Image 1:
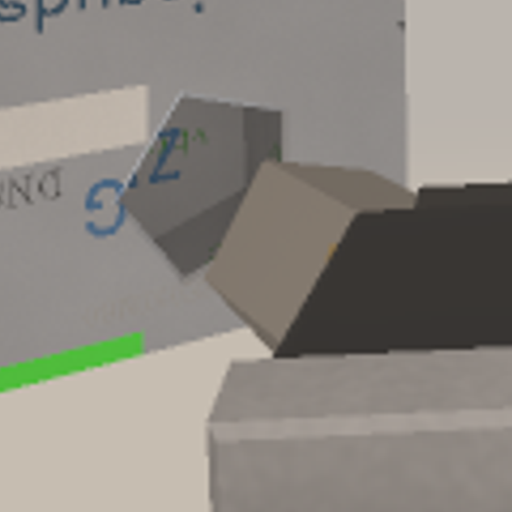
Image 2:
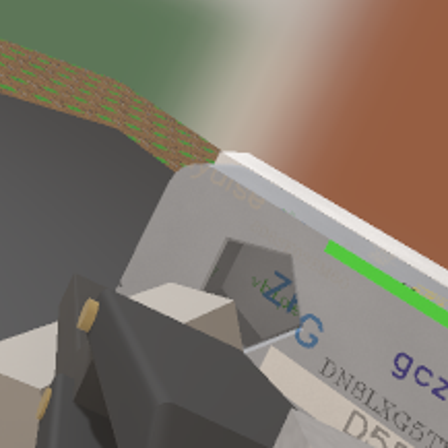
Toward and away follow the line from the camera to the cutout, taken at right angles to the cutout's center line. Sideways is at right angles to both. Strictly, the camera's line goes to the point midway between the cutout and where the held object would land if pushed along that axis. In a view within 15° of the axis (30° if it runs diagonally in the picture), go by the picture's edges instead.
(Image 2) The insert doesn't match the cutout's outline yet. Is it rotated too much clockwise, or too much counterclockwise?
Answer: It's rotated too much counterclockwise.
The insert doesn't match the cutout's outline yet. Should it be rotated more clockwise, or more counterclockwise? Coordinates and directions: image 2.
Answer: It should be rotated more clockwise.
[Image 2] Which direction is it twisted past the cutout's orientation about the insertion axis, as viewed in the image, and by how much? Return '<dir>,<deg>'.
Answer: counterclockwise,2
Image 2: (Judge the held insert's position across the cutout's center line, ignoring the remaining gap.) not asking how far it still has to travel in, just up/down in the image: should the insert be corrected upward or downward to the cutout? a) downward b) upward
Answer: b
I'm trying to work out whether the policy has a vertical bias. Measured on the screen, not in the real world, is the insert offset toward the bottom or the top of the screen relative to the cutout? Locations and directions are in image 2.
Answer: Bottom
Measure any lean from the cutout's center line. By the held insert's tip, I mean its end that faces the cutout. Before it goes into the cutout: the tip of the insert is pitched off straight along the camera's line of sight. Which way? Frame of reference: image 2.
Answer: Toward the lens
